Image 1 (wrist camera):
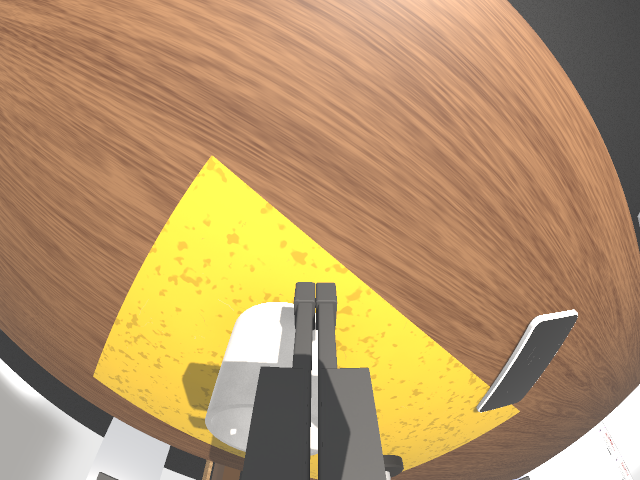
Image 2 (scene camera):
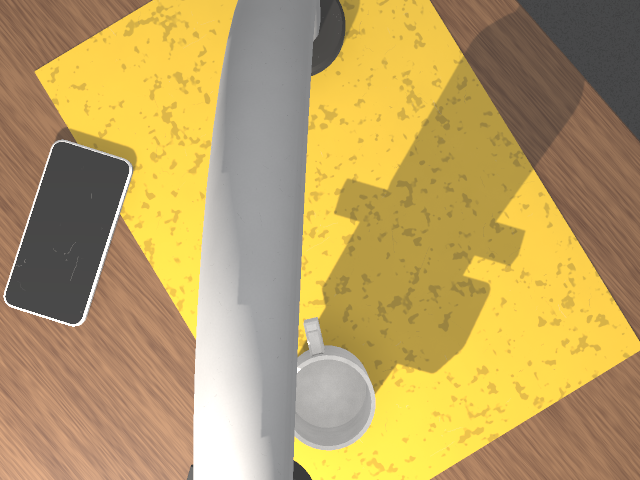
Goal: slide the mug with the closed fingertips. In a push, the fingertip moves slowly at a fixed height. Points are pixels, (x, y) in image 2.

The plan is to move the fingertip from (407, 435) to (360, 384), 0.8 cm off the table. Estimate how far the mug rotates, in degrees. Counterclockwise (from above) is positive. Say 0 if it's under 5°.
16
